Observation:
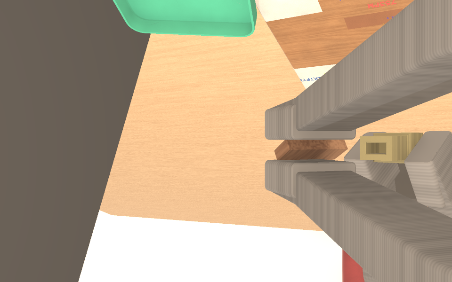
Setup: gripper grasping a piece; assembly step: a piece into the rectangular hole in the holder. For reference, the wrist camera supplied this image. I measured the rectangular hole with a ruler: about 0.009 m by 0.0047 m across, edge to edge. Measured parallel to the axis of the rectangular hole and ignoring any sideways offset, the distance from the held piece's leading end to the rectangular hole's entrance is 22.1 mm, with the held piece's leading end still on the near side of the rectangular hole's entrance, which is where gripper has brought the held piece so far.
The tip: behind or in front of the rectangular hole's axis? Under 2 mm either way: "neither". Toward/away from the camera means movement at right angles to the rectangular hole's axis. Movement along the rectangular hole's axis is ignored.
neither

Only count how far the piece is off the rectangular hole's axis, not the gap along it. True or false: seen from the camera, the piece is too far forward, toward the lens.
False

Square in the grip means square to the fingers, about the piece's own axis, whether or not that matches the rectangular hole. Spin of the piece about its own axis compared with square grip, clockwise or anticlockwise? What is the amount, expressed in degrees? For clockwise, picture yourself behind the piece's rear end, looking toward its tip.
anticlockwise, 29°

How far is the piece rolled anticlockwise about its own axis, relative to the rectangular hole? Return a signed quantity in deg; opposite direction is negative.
29

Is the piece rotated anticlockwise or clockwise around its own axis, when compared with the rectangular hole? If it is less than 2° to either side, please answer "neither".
anticlockwise

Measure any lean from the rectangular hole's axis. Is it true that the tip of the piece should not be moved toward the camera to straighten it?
Yes

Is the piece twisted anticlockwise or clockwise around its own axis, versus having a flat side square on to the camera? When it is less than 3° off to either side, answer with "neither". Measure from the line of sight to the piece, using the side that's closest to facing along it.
anticlockwise
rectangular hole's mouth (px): (375,148)
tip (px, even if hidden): (339,149)
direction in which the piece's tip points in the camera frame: [0.90, 0.00, 0.44]
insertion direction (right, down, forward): [0.77, 0.00, 0.64]
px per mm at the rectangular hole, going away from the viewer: 2.2
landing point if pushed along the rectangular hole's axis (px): (372,148)
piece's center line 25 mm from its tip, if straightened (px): (295,150)
